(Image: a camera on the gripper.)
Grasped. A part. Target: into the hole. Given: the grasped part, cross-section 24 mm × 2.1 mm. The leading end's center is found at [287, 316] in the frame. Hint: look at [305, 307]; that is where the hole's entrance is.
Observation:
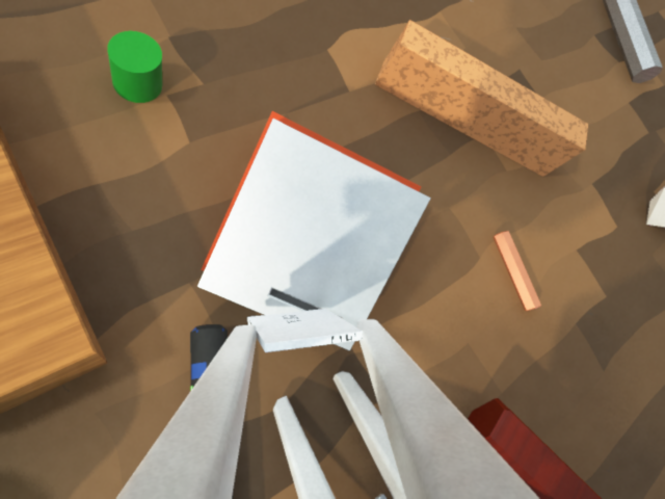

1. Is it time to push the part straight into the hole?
No. Tilt the part's back end 12.7 degrees left and 10.0 degrees away from the camera, pivoting on its leading end. Turn it 27.1 degrees clockwise, as seen from its back end. Move the part 5.6 mm right. Then slide it straight in.

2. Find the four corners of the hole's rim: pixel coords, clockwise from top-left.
[272, 288], [341, 318], [338, 325], [268, 295]

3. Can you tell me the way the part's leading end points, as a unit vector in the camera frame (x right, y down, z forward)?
[-0.30, -0.05, 0.95]

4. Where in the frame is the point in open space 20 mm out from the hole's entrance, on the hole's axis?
[307, 332]

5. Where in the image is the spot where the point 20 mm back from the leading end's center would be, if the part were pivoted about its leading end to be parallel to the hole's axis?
[287, 344]

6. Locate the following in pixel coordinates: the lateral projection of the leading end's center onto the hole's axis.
[306, 314]

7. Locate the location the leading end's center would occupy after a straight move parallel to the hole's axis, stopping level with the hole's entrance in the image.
[288, 308]
